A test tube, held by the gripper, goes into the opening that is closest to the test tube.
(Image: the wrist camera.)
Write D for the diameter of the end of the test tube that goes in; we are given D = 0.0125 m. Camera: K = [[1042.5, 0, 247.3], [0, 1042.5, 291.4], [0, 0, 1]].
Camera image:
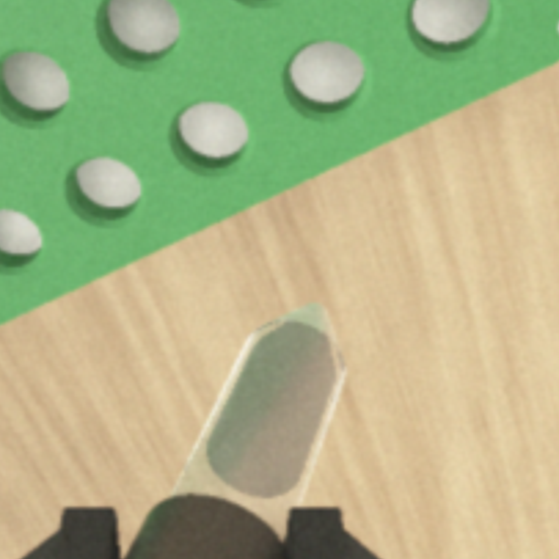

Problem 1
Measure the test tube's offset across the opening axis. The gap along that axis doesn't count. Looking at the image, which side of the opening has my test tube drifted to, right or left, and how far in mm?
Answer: Left, 0.8 mm
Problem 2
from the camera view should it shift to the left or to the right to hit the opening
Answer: to the right
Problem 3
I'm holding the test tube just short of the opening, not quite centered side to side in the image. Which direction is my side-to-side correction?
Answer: Rightward.
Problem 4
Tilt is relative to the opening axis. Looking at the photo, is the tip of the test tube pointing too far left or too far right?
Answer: It's pointing too far right.
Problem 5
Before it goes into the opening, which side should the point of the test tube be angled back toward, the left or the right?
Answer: It should be angled back toward the left.
